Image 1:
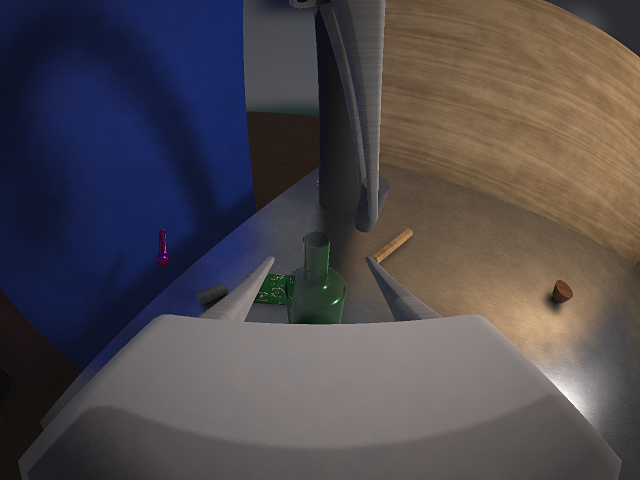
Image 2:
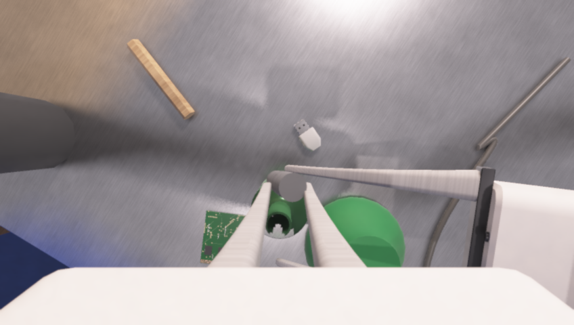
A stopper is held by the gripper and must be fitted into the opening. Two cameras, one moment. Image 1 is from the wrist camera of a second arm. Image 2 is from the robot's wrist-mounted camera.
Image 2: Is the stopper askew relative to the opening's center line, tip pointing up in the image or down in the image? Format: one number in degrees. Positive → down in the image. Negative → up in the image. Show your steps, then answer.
Tip at [276, 180]
30 mm back along its center line: [290, 186]
If it were straight, that would be at [274, 186]
The difference has a component of 0.5 px up in the image
At about 1.91 px/mm, that's 0.5 / 1.91 = 0.3 mm
Its tail end leans asin(0.3 / 30) = 1° that way, so its tip points down in the image
So: 1

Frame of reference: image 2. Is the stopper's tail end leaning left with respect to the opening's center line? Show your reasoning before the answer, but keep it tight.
Tip at [276, 180]
30 mm back along its center line: [290, 186]
If it were straight, that would be at [274, 186]
The difference has a component of 15.7 px right
At about 1.92 px/mm, that's 15.7 / 1.92 = 8.2 mm
Its tail end leans asin(8.2 / 30) = 16° that way, so its tip points left
So: no

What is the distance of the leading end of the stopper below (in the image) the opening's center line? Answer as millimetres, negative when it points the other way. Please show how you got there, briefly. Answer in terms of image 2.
Tip at [276, 180], opening at [278, 224]
Gap along the axis ≈ 10.1 mm
Pushed straight in, it lands at [276, 178]
Its miss has a component of 45.9 px up in the image
Scale that way ≈ 1.52 px/mm
Offset = 45.9 / 1.52 = 30.2 mm
So: -30.2
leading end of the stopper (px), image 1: [363, 224]
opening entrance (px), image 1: [316, 239]
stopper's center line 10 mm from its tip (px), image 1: [367, 214]
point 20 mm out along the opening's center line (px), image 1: [317, 213]
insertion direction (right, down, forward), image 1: [-0.03, 0.78, 0.63]
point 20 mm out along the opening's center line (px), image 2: [277, 233]
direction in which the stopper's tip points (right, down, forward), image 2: [-0.27, -0.04, 0.96]
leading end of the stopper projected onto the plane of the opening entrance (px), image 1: [361, 237]
